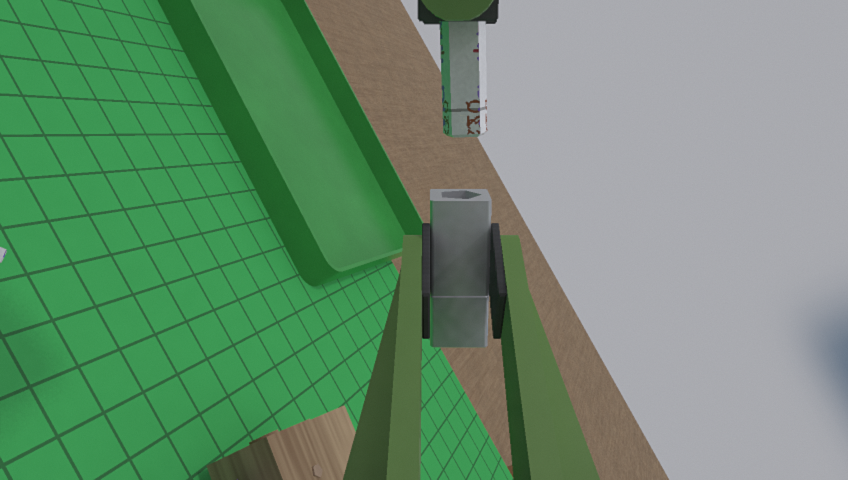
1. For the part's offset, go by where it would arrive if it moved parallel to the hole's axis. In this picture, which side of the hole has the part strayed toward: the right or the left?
It has strayed toward the right.

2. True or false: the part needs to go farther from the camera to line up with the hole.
True

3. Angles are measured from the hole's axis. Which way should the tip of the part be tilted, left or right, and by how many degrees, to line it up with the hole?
Left, 2 degrees
